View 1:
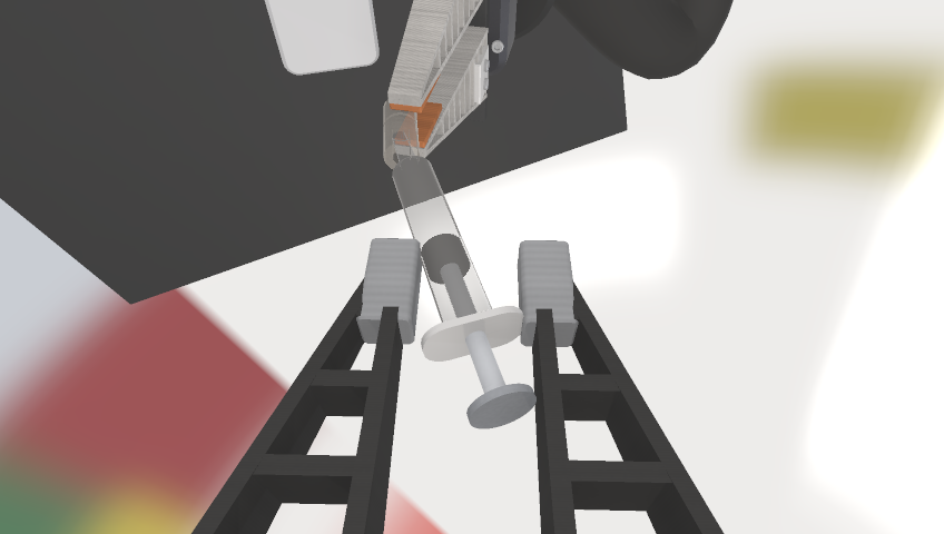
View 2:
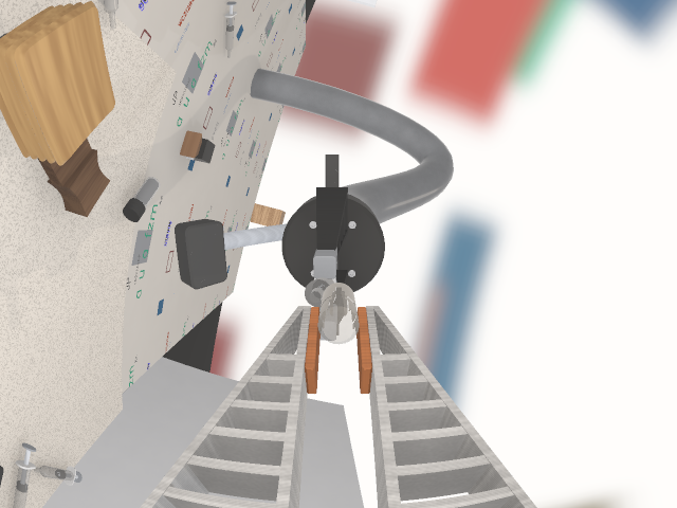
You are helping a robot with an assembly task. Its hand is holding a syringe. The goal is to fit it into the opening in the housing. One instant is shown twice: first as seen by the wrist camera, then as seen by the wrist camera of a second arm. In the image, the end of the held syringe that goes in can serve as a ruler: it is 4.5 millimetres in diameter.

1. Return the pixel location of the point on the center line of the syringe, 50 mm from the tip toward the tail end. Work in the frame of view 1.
[454, 281]

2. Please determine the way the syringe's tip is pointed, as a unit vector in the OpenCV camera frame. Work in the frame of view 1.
[-0.30, -0.73, 0.62]

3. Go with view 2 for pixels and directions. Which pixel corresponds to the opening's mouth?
[338, 298]

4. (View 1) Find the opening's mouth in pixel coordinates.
[401, 157]

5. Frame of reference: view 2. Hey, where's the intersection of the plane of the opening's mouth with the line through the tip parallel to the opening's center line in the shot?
[315, 298]

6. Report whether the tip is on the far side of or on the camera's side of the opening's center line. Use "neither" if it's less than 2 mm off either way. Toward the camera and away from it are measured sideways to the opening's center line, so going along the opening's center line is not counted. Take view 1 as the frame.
camera's side

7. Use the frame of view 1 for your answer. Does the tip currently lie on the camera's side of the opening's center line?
yes

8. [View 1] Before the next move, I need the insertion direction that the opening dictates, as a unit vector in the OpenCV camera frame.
[-0.11, -0.75, 0.65]

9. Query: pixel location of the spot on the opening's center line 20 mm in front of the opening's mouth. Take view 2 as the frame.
[338, 282]

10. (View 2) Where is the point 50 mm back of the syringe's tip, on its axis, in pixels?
[323, 287]

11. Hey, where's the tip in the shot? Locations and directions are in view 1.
[399, 137]

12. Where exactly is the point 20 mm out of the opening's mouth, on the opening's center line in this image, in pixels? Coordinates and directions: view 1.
[404, 207]

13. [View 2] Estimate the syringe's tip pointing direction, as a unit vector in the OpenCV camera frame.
[-0.01, -0.04, -1.00]

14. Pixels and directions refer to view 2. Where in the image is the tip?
[315, 297]

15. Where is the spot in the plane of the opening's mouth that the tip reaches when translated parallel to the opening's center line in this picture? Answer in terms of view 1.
[399, 135]

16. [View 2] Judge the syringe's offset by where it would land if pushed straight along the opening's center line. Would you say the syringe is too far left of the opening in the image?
Yes

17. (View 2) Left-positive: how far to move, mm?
-7.1 mm
